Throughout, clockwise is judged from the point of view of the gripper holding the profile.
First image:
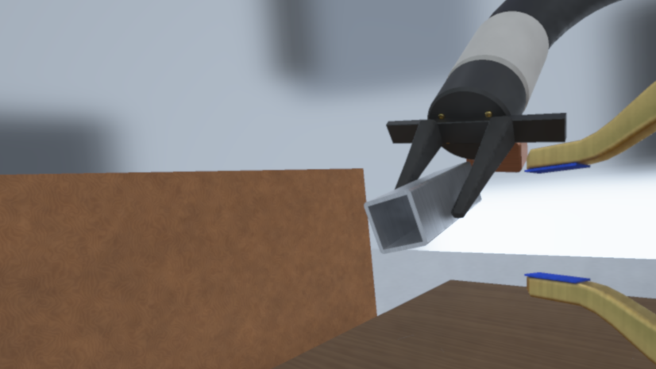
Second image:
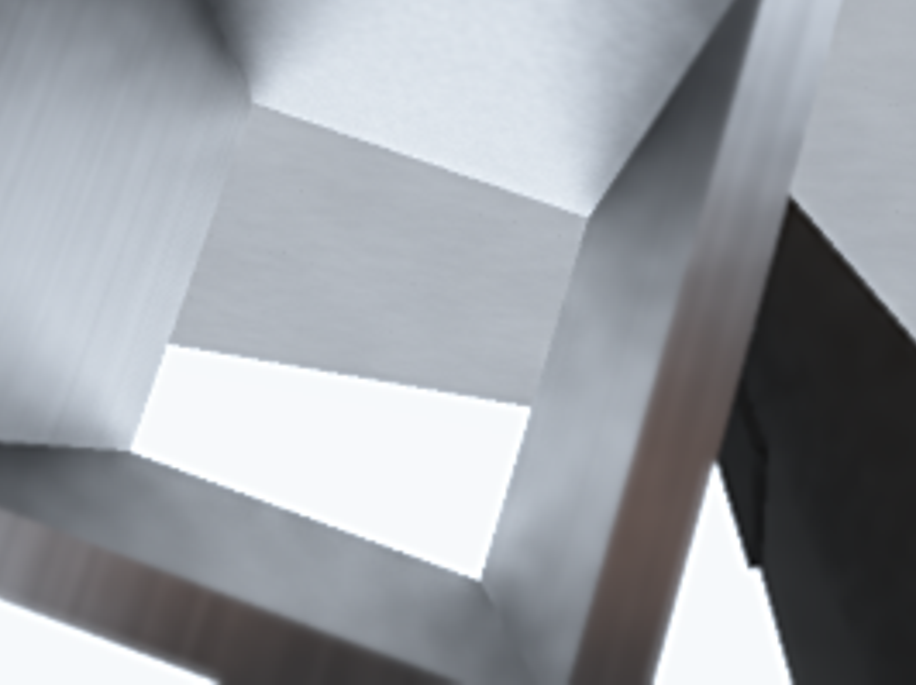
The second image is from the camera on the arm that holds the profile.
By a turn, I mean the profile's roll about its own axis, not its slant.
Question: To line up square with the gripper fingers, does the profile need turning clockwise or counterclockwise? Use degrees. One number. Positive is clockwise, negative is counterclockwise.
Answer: -19
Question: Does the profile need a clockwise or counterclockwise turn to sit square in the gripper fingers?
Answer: Counterclockwise
